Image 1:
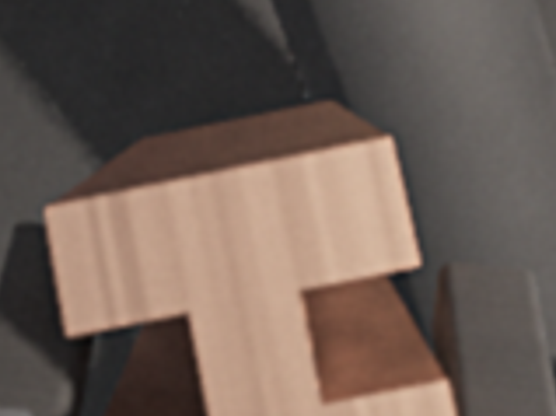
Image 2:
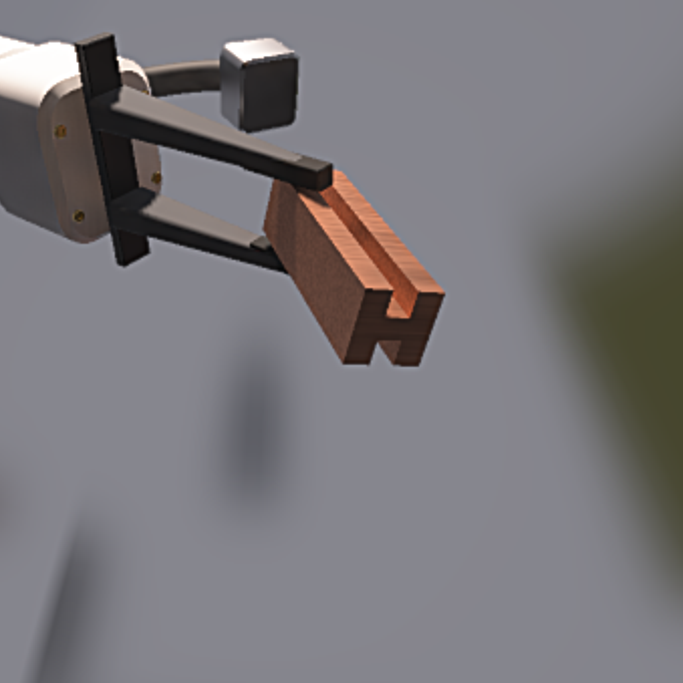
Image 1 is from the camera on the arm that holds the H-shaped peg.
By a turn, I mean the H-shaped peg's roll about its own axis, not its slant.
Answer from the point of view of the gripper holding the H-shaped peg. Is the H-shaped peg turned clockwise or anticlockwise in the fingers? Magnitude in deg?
Anticlockwise, 16 degrees
